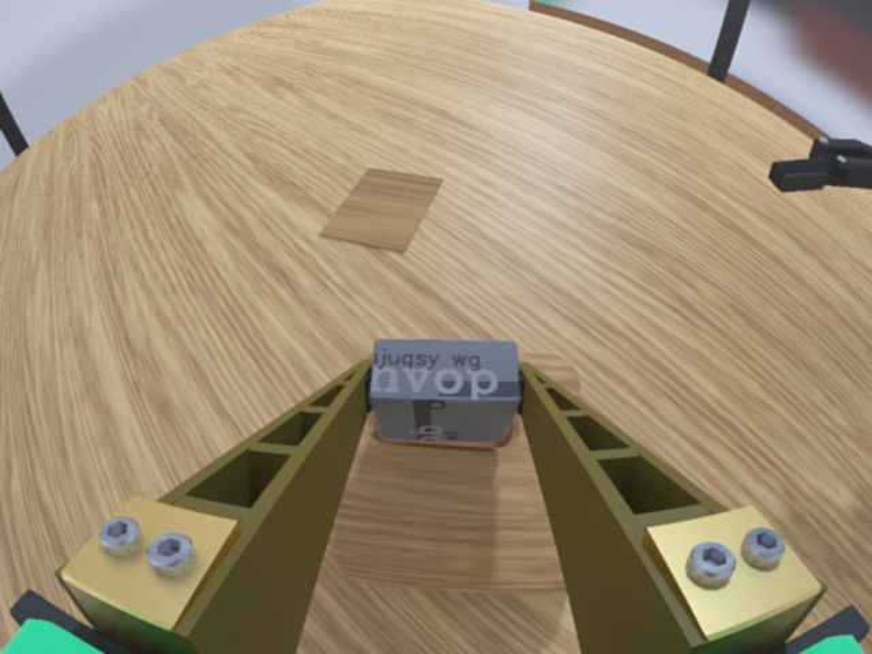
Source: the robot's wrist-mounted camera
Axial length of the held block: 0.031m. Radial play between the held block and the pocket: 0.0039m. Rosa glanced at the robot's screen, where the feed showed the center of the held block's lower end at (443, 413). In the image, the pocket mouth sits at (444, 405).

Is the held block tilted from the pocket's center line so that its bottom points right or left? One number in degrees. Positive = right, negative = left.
-0.7

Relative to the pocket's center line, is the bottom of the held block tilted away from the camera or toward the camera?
toward

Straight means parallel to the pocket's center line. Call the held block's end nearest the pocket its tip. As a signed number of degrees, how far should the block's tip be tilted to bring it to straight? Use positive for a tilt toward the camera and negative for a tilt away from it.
-2.0°

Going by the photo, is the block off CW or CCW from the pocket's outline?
It's off 3.4° CCW.

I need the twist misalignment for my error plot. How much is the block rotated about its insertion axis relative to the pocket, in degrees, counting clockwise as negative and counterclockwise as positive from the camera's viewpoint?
3.4°

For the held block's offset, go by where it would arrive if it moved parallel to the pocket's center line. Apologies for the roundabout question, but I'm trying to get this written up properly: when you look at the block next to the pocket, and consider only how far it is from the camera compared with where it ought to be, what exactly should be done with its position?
Move it farther from the camera

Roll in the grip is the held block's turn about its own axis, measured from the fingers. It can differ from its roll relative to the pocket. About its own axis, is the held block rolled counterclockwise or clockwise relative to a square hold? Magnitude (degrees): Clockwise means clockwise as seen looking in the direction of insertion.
0.0 degrees

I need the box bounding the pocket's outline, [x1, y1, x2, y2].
[371, 366, 513, 447]

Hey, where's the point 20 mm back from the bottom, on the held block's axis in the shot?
(444, 386)

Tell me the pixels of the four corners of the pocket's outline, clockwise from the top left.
(382, 366), (513, 375), (513, 447), (371, 436)

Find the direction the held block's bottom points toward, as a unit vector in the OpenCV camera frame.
[0.00, 0.59, 0.81]

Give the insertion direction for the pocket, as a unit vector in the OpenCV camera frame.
[0.01, 0.56, 0.83]

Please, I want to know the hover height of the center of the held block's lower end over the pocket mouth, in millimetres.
4.7 mm

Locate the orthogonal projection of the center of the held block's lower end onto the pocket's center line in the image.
(445, 400)

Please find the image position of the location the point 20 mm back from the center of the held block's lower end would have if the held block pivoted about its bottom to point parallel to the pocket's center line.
(444, 388)

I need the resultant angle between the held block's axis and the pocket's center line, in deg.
2.1 degrees
